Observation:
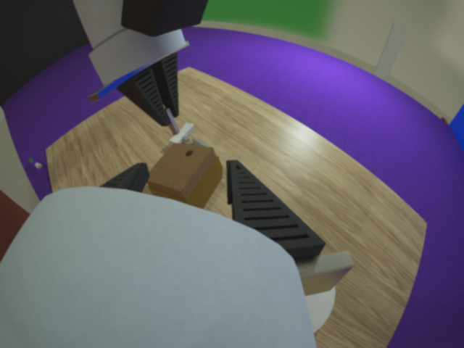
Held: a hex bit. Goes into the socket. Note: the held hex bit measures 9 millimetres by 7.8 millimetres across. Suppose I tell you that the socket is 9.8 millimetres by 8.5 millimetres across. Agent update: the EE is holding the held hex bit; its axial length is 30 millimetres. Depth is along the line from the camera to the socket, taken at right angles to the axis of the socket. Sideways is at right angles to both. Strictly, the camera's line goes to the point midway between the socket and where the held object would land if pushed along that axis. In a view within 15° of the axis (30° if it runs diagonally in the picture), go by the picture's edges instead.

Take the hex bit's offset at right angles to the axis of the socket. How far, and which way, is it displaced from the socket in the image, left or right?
2 mm left

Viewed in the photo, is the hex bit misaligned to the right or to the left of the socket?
Left

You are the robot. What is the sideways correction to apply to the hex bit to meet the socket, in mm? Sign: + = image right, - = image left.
+2 mm

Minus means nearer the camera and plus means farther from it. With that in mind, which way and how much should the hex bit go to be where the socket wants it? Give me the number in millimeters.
-17 mm

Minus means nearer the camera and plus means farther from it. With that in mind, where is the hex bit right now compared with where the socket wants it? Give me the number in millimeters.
+17 mm
